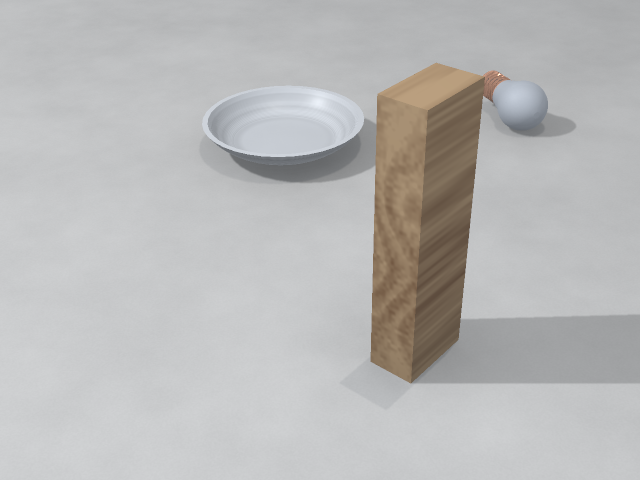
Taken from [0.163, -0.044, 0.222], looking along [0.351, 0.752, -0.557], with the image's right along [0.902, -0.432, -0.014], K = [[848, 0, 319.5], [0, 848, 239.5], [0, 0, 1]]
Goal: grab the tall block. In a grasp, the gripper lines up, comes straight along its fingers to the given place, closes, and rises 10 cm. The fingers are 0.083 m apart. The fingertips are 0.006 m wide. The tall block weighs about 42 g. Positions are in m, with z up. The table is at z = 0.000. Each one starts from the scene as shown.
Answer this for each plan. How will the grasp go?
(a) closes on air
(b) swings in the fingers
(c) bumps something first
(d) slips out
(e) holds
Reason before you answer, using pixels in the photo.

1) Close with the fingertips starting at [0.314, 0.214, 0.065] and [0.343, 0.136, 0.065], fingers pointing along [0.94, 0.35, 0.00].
Open fingertips: [387, 149] and [575, 227]
Their height above the table: 0.065 m
Way in: clear.
The fingers overlap it by 0.042 m from their tips.
Width at the pads: 0.018 m
Once gripped, the pads press on it head-on.
Weight: about 42 g
Center of mass: [422, 231]
The pads can hold that.
Answer: e

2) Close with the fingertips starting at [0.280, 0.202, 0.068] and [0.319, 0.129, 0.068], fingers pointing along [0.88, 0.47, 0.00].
Open fingertips: [322, 175] and [532, 249]
Their height above the table: 0.068 m
Way in: clear.
The fingers overlap it by 0.012 m from their tips.
Width at the pads: 0.019 m
Once gripped, the pads press on it head-on.
Weight: about 42 g
Center of mass: [422, 231]
The pads can hold that.
Answer: e

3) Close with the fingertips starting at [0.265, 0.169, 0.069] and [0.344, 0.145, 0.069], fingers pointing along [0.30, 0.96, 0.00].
Open fingertips: [326, 227] and [565, 205]
Their height above the table: 0.069 m
Way in: clear.
The fingers overlap it by 0.007 m from their tips.
They meet a corner or a slope.
That's too steep for friction to hold.
Answer: d
